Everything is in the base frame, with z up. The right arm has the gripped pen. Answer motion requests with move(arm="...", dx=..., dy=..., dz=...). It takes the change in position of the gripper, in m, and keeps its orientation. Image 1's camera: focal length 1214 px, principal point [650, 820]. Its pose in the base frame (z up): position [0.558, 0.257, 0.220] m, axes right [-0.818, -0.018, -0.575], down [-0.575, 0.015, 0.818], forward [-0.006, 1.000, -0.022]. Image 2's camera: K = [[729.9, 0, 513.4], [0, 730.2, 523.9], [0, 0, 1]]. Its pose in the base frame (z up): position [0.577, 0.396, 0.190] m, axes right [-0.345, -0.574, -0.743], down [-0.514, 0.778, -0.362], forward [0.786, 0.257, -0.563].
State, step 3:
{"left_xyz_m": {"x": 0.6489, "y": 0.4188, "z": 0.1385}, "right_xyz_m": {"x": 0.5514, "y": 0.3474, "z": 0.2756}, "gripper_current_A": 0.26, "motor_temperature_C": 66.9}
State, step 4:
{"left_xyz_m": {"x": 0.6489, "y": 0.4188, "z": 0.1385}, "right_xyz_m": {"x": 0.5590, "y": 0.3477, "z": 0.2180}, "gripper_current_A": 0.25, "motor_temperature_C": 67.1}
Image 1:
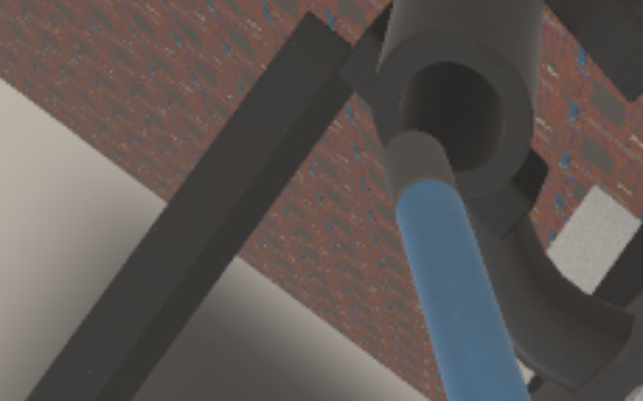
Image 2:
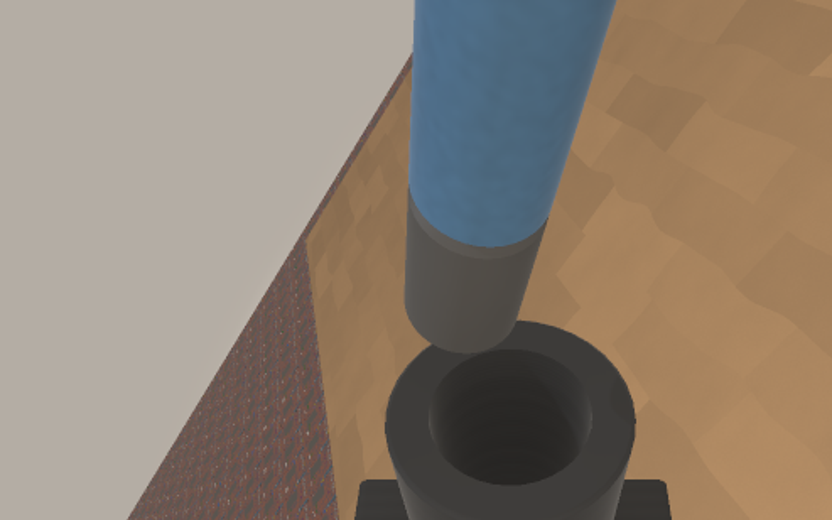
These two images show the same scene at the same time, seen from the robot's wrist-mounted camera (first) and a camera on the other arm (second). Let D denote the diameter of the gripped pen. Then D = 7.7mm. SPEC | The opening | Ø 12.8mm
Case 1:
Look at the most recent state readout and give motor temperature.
67.1 C
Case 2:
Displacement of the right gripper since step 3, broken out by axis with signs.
{"x": 0.0076, "y": 0.0003, "z": -0.0576}
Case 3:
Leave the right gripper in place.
move(arm="right", dx=0.0000, dy=0.0000, dz=0.0000)
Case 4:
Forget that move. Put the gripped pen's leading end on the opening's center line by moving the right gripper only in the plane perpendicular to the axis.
move(arm="right", dx=-0.0031, dy=-0.0005, dz=-0.0026)
